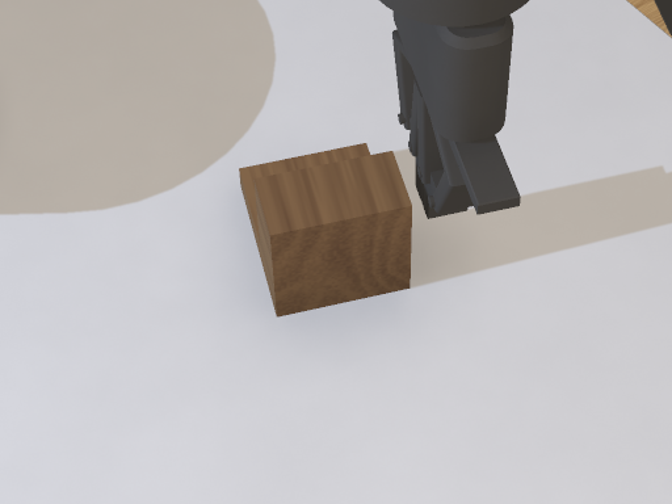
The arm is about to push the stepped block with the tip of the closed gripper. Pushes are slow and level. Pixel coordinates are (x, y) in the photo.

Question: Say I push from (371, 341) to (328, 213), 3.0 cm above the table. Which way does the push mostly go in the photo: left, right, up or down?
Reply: up

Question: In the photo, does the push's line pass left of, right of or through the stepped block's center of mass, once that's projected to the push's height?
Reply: Through it

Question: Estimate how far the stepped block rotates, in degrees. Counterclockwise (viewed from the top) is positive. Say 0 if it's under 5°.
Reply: 0
